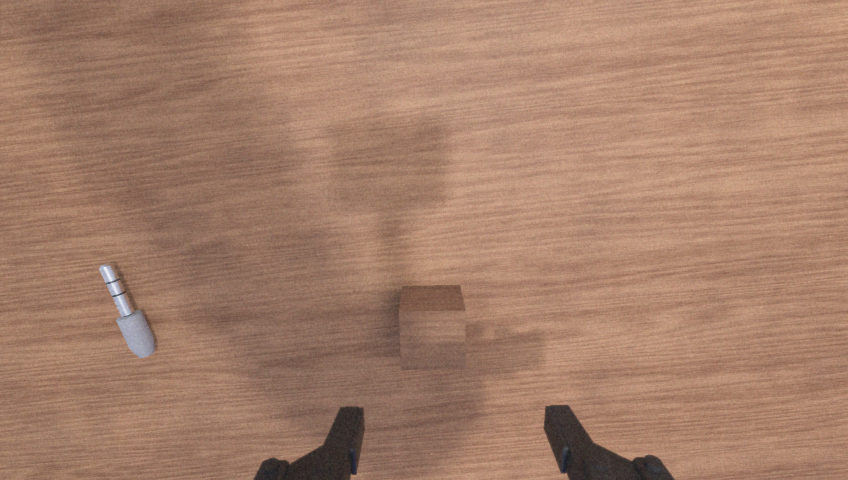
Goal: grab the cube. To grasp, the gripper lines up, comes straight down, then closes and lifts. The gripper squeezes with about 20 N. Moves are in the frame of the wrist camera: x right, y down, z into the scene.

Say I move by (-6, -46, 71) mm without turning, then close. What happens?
The fingers miss it, and close on air.

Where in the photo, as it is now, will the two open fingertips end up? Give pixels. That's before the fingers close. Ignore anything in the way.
(371, 270) and (492, 269)

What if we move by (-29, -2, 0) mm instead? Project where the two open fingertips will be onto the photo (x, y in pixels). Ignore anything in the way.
(280, 413) and (460, 411)

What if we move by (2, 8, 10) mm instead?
(374, 428) and (543, 427)

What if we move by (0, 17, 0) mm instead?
(364, 467) and (544, 466)

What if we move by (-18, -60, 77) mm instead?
(352, 243) and (469, 242)

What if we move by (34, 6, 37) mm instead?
(455, 395) and (598, 394)

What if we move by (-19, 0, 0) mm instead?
(308, 418) and (488, 416)

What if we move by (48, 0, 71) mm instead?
(477, 359) and (598, 358)

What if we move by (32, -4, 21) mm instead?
(453, 385) and (610, 384)
